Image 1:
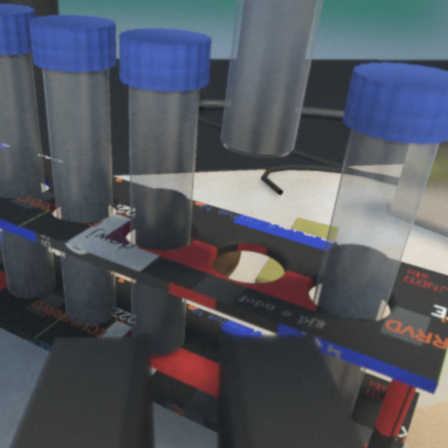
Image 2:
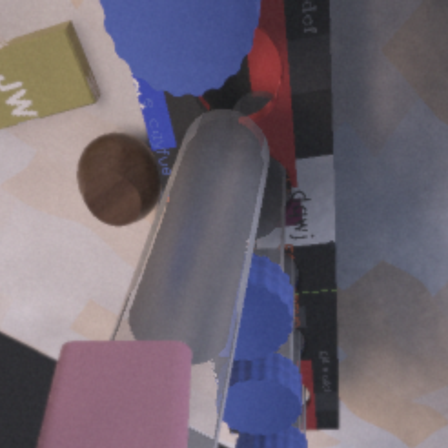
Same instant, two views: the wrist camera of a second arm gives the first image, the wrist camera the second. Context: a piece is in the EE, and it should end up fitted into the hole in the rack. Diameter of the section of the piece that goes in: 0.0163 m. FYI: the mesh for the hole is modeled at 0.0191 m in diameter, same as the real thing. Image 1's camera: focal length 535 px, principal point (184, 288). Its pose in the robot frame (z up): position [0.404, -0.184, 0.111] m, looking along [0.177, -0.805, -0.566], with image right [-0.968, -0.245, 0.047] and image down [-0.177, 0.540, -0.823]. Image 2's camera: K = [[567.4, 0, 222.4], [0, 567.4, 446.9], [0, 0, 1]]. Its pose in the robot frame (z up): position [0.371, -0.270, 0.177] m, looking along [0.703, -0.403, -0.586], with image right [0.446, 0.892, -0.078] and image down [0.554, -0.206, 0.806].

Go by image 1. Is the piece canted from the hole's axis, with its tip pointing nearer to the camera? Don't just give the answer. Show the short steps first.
Tip at (256, 147)
20 mm back along its center line: (271, 50)
If it were straight, that would be at (268, 50)
The difference has a component of 1.0 px further from the camera
At about 0.95 px/mm, that's 1.0 / 0.95 = 1.1 mm
Its tail end leans asin(1.1 / 20) = 3° that way, so its tip points nearer to the camera
So: Yes
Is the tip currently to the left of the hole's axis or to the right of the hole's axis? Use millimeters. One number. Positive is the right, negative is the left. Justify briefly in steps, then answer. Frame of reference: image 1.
Tip at (256, 147), hole at (248, 260)
Gap along the axis ≈ 28.8 mm
Pushed straight in, it lands at (242, 257)
Its miss has a component of 6.5 px to the left
Scale that way ≈ 3.98 px/mm
Offset = 6.5 / 3.98 = 1.6 mm
So: -1.6
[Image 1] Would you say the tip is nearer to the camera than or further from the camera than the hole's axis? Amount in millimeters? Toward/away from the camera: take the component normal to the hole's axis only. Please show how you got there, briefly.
Image 1: tip at (256, 147), hole at (248, 260)
Image 2: tip at (226, 153), hole at (236, 76)
Let g be the gap along the axis, d the offset away from image 1's camera, and s the offset to the right in image 1
s ≈ -1.6 mm
In image 1 it looks 25.2 mm out along the axis: 0.86 g + 0.51 d = 25.2
In image 2 it looks 0.3 mm across the axis (right is positive): -0.77 d - 0.64 s = 0.3
Solving: g = 28.7 mm, d = 0.9 mm
So: 0.9 mm further
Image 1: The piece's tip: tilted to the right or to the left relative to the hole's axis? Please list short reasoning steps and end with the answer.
Tip at (256, 147)
20 mm back along its center line: (271, 50)
If it were straight, that would be at (268, 50)
The difference has a component of 3.2 px to the right
At about 4.97 px/mm, that's 3.2 / 4.97 = 0.6 mm
Its tail end leans asin(0.6 / 20) = 2° that way, so its tip points to the left
So: Left
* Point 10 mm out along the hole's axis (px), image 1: (253, 224)
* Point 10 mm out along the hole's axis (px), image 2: (233, 97)
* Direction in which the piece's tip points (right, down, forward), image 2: [0.14, -0.80, 0.58]
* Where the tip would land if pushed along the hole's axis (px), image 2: (236, 86)
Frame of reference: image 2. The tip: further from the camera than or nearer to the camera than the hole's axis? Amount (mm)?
1.9 mm further
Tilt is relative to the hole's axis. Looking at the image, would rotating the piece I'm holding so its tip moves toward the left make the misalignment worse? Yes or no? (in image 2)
No
